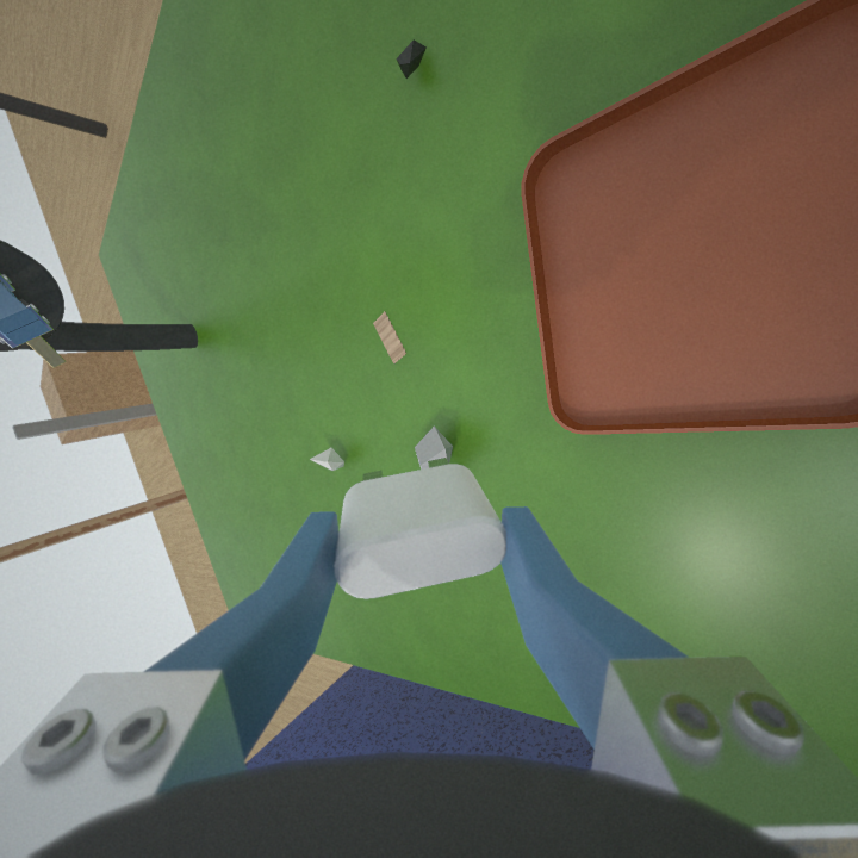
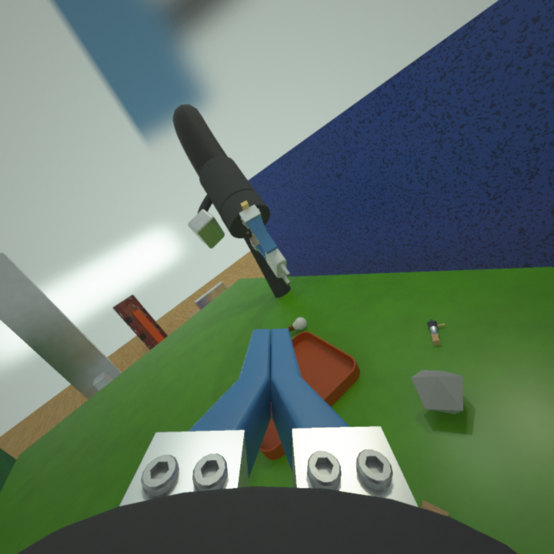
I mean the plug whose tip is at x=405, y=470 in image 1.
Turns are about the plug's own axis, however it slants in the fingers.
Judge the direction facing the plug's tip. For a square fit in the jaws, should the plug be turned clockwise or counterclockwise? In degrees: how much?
Counterclockwise, 7°
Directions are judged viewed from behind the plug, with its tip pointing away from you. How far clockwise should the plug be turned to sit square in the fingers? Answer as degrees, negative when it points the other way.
7
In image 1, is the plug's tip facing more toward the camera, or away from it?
Away
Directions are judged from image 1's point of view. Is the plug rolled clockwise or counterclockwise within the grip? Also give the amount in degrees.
Counterclockwise, 7°
